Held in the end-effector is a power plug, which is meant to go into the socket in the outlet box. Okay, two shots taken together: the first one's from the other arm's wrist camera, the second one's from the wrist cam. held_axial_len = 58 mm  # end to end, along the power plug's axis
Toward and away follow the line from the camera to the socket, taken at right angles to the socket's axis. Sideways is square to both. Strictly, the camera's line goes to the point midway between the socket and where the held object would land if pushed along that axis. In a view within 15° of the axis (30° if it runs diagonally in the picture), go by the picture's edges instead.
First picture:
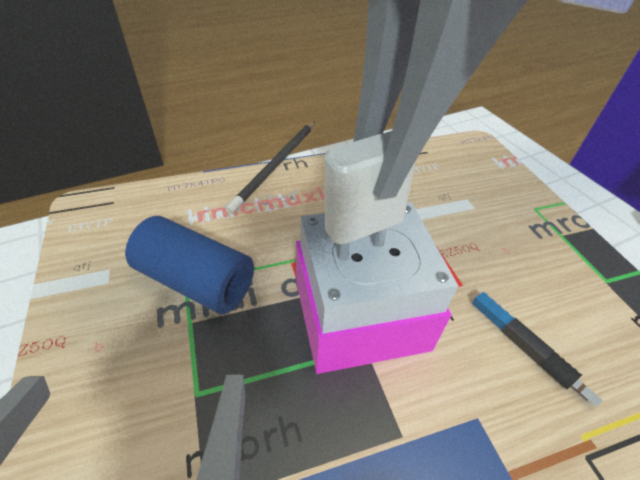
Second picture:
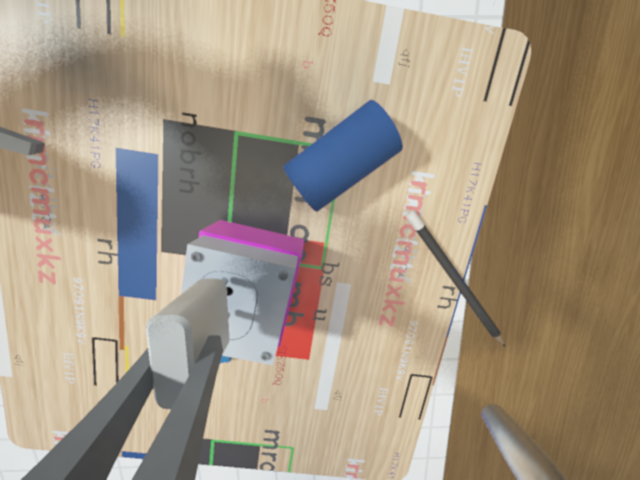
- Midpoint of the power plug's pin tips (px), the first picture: [361, 251]
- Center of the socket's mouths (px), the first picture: [376, 254]
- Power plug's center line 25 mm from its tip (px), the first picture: [365, 212]
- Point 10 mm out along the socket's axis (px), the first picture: [379, 240]
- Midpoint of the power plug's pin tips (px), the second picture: [225, 297]
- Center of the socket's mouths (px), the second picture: [225, 306]
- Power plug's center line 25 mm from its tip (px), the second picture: [207, 319]
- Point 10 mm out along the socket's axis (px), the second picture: [219, 315]
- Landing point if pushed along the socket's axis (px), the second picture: [227, 294]
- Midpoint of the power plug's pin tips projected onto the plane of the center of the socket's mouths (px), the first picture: [360, 256]
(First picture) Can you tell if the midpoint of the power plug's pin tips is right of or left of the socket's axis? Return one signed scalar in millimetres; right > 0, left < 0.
-6.8
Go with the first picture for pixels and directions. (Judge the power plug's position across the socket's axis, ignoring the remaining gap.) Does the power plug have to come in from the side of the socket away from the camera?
No
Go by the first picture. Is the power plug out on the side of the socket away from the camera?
No
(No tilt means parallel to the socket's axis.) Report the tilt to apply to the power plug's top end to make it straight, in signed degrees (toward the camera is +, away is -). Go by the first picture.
-2°
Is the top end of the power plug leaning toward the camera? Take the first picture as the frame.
Yes
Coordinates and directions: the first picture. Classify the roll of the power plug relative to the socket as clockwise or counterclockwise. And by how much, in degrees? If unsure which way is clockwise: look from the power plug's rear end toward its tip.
13 deg counterclockwise
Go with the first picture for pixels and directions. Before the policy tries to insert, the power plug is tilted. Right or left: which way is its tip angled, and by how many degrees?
Right, 2 degrees
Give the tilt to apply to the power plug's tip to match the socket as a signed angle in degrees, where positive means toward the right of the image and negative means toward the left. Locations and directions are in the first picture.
-2°
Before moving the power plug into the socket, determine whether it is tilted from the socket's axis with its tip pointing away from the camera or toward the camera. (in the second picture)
Away
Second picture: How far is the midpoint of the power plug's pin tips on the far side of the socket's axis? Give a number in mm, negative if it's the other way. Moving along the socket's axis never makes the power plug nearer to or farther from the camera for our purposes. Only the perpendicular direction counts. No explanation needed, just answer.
-7.1
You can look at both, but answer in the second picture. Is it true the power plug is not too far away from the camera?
Yes
